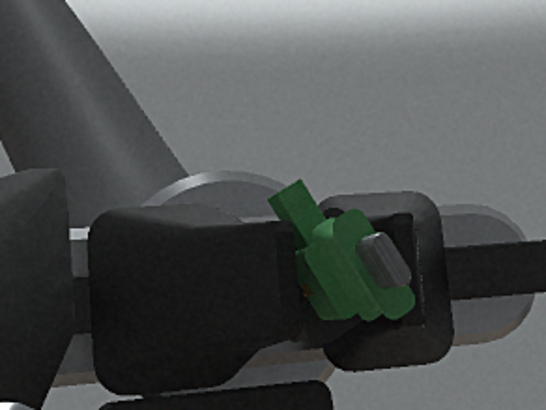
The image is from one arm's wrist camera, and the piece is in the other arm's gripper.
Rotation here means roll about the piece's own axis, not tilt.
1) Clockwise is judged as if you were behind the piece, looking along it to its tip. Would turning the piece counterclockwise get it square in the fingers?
Yes

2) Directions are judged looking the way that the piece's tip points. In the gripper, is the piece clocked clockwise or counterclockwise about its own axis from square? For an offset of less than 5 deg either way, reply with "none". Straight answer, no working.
Clockwise

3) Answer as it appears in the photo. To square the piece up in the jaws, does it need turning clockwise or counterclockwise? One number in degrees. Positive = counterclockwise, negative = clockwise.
-27.3

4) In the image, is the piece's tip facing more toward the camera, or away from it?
Toward

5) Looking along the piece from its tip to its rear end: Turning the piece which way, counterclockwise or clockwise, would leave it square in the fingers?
Clockwise
